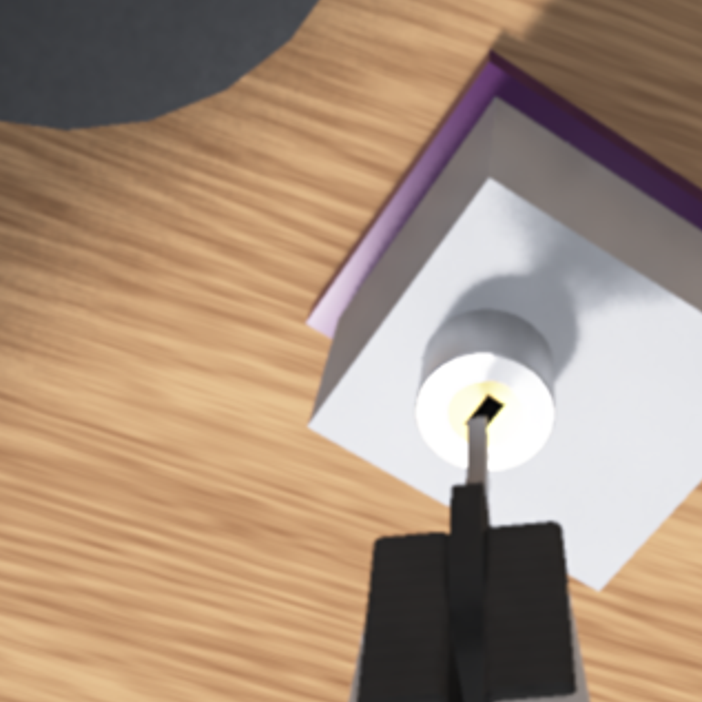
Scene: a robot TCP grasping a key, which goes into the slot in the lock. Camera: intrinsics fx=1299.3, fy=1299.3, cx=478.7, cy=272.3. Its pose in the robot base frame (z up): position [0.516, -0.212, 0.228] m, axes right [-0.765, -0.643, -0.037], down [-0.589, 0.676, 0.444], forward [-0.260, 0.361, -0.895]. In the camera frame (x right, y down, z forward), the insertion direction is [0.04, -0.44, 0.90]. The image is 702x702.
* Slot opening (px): (484, 414)
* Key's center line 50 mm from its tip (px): (478, 679)
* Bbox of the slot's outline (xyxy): [462, 392, 507, 435]
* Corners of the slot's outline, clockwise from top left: (487, 392), (507, 404), (482, 435), (462, 423)
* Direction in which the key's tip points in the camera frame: [0.00, -0.49, 0.87]
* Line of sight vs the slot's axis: 33°
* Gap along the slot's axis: 5 mm
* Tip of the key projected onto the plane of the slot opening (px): (479, 404)
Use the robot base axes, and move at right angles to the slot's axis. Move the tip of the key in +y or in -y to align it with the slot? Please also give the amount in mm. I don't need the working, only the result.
+y, 1 mm
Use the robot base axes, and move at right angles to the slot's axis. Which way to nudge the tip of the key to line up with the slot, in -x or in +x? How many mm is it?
-x, 2 mm
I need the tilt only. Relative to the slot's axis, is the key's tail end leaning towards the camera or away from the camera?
Away
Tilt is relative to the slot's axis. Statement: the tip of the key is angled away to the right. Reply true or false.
false
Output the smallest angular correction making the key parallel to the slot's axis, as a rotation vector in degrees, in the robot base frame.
[1, 4, 0]
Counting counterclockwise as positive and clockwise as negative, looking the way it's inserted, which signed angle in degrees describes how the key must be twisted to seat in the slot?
-41°
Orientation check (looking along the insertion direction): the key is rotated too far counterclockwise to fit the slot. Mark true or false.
True
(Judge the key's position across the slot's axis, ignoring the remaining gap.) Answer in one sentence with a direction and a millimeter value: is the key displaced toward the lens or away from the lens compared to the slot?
It is displaced 2 mm toward the lens.
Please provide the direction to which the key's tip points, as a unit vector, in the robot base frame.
[0.06, -0.02, -1.00]
